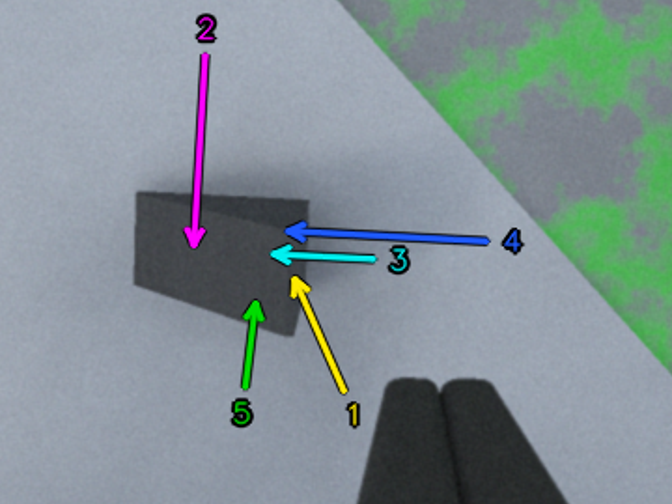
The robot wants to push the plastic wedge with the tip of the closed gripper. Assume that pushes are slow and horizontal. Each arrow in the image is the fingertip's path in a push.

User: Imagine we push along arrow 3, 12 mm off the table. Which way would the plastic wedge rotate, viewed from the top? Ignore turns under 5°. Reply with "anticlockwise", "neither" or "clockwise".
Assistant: neither
